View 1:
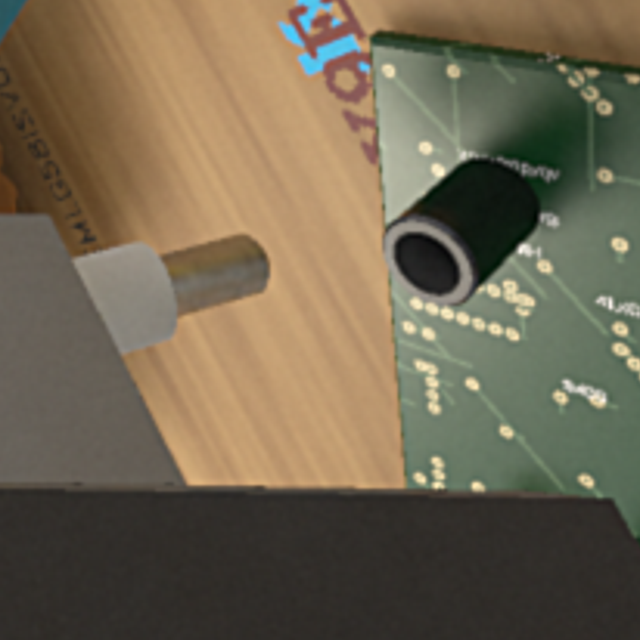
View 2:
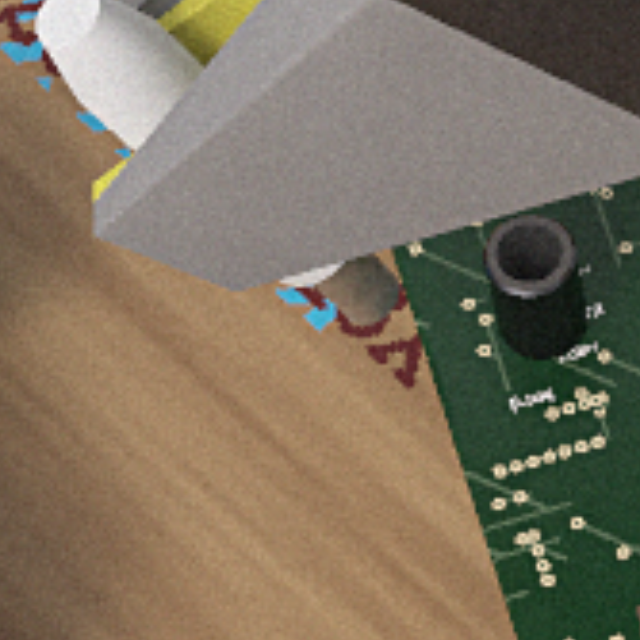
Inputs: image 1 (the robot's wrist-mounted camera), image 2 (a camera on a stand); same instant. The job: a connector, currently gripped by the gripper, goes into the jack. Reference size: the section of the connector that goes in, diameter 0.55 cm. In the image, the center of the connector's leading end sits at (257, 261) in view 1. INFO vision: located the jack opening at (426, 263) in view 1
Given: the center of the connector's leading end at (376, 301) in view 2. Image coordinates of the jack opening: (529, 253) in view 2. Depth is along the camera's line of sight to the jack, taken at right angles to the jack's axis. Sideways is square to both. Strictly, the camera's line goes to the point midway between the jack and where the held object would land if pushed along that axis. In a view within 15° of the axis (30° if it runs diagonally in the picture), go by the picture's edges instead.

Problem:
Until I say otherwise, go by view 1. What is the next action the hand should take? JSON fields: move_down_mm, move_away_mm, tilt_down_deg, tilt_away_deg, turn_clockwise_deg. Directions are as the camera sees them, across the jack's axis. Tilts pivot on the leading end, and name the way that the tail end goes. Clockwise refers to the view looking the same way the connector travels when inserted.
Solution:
{"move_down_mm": 9.0, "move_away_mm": -11.2, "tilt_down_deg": 20, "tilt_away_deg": -9, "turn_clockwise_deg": 0}
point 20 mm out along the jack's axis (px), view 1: (290, 393)
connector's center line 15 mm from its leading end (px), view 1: (110, 302)
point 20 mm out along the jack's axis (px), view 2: (504, 130)
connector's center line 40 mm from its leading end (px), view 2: (119, 62)
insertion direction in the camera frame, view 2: [0.02, 0.37, 0.93]
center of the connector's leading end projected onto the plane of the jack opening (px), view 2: (382, 321)
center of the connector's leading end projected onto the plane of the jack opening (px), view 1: (280, 242)

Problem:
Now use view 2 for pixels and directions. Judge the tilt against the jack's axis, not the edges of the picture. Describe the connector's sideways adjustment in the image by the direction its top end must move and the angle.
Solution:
Right, 21°

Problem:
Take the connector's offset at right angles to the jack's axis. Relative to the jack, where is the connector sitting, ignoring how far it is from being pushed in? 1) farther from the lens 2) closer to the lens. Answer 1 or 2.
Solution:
2

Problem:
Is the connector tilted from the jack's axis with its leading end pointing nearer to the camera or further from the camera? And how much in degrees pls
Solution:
nearer, 6°

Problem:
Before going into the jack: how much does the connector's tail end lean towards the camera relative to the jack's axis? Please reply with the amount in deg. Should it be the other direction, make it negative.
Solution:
-6
